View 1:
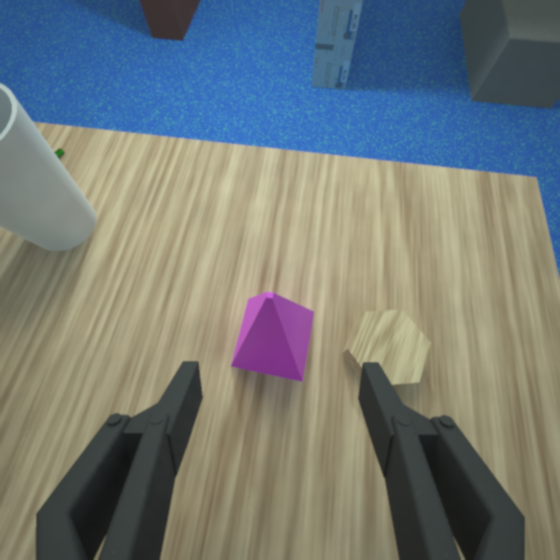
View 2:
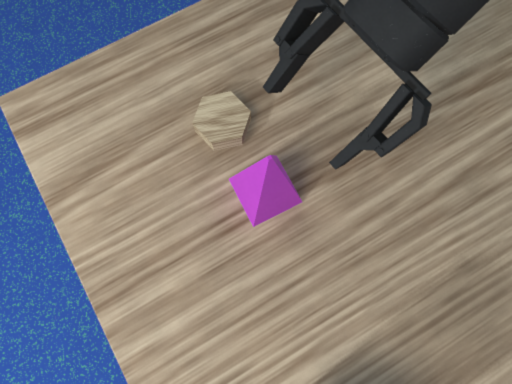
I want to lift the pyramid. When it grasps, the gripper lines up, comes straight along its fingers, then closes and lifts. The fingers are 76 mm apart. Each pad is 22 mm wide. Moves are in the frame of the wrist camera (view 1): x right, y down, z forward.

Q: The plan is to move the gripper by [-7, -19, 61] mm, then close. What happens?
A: It's held firmly, and lifts cleanly.

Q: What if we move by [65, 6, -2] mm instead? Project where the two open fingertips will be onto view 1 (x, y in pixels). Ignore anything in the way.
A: [337, 395] and [499, 396]

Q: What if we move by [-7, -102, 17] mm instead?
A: [196, 179] and [338, 180]

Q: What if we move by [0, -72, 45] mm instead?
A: [219, 241] and [341, 242]
